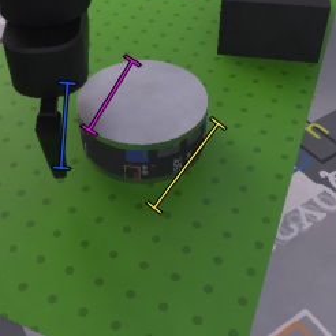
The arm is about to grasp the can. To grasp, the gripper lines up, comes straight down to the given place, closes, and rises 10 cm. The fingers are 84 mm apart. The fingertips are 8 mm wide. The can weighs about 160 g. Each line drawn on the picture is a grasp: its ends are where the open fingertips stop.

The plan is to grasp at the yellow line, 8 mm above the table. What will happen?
A finger catches its edge, and pushes it aside.
